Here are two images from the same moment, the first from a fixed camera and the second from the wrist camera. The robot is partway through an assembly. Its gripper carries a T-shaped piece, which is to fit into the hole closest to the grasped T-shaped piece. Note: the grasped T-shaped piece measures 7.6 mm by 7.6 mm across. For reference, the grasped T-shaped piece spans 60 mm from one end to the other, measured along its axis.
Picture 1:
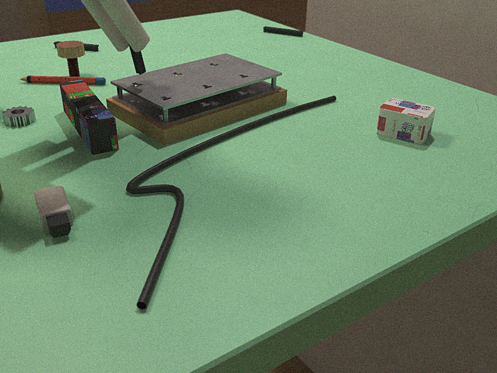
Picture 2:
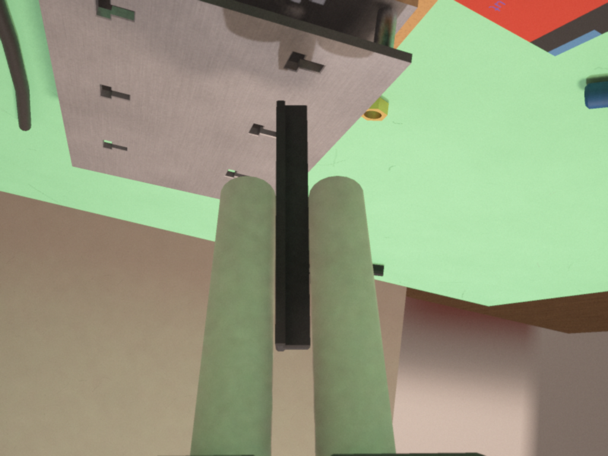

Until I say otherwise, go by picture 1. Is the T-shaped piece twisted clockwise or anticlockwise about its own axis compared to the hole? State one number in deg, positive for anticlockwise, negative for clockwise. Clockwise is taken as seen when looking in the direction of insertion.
16
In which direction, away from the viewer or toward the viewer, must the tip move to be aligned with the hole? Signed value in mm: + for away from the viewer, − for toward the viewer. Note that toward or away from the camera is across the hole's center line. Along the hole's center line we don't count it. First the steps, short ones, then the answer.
Picture 1: tip at (140, 73), hole at (136, 84)
Picture 2: tip at (291, 107), hole at (305, 65)
Let g be the gap along the axis, d the offset away from picture 1's camera, and s the offset to the right in picture 1
s ≈ 4.9 mm
In picture 1 it looks 9.5 mm out along the axis: 0.94 g + 0.33 d = 9.5
In picture 2 it looks -1.6 mm across the axis (right is positive): 0.73 d - 0.68 s = -1.6
Solving: g = 9.3 mm, d = 2.4 mm
=> -2.4
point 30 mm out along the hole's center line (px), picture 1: (133, 51)
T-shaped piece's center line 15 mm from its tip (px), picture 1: (136, 57)
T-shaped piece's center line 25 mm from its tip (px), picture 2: (292, 199)
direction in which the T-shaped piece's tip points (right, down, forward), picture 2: [-0.01, -0.94, 0.34]
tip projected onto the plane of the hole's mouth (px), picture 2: (297, 74)
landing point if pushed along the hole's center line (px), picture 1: (141, 82)
